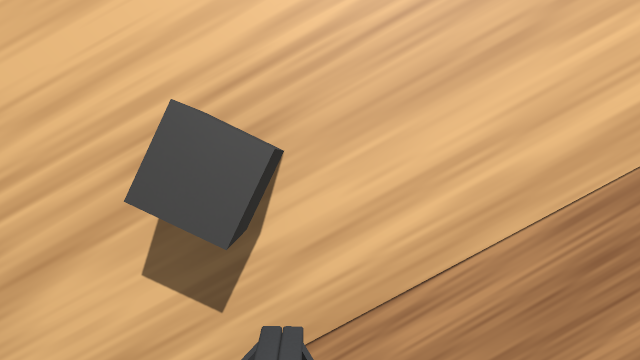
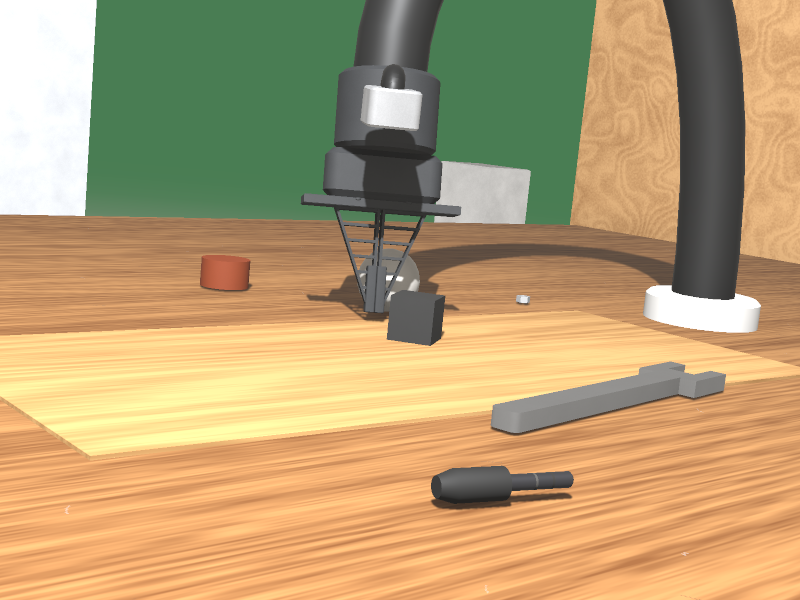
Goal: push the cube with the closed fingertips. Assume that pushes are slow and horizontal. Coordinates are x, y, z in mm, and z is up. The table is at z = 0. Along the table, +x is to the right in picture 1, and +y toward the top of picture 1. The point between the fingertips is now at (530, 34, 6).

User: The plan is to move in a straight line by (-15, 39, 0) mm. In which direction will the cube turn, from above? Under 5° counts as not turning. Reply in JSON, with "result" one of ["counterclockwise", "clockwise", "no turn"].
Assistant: {"result": "no turn"}

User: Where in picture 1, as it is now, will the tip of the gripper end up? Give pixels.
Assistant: (233, 213)

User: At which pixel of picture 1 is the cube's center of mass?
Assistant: (213, 173)
